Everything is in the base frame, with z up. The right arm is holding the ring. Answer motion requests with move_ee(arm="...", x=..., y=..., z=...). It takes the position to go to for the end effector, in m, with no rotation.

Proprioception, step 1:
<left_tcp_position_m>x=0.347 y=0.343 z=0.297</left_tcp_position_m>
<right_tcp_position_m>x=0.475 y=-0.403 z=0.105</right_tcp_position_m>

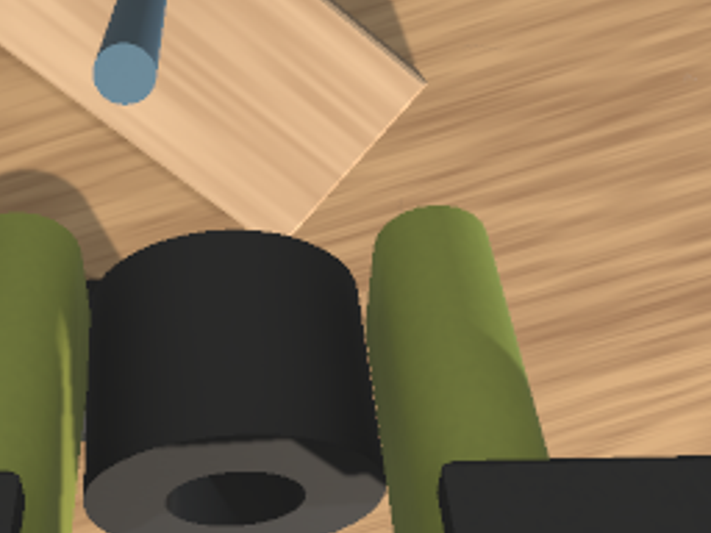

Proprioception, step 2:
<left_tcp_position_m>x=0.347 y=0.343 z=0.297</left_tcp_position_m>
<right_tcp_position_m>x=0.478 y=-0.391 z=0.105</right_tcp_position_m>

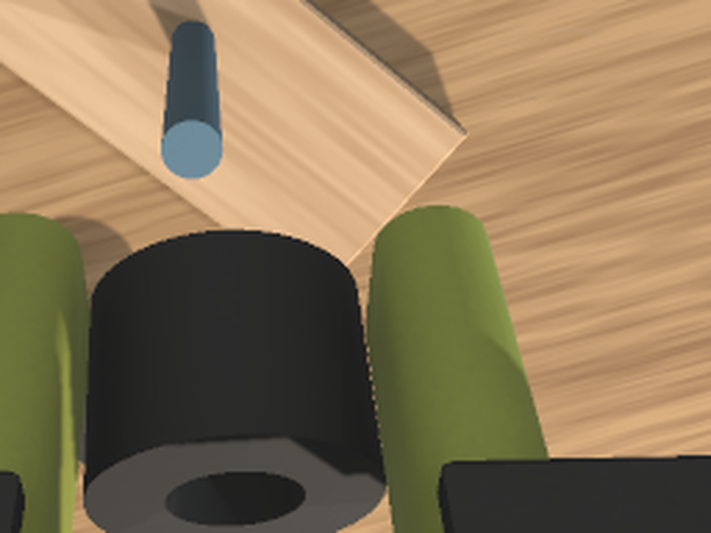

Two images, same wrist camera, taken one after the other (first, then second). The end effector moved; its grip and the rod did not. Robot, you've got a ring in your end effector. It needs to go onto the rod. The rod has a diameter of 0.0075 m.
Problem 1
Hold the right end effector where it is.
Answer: move_ee(arm="right", x=0.478, y=-0.391, z=0.105)
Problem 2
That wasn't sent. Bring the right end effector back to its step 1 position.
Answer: move_ee(arm="right", x=0.475, y=-0.403, z=0.105)
